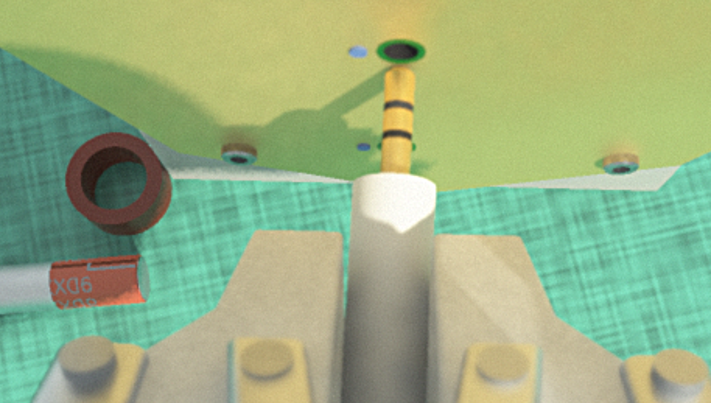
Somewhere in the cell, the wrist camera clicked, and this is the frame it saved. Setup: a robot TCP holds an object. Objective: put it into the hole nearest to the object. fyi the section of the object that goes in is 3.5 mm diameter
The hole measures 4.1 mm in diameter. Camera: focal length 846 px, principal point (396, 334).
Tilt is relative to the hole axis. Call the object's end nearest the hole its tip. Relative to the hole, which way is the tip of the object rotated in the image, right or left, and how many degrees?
Right, 2 degrees

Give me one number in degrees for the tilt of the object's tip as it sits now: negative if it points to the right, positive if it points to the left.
-2°

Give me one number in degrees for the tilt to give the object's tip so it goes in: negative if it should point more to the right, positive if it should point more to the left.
+2°

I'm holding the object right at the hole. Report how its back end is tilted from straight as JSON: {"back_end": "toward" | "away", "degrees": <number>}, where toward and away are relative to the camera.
{"back_end": "away", "degrees": 3}

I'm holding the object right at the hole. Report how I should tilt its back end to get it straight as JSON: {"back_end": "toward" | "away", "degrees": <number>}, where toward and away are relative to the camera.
{"back_end": "toward", "degrees": 3}

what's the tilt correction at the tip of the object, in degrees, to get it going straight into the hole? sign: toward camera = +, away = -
-3°

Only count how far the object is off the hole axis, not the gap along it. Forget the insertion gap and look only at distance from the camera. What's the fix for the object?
Move it toward the camera.

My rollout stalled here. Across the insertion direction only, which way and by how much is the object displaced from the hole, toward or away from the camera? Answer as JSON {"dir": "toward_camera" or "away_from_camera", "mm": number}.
{"dir": "away_from_camera", "mm": 4}
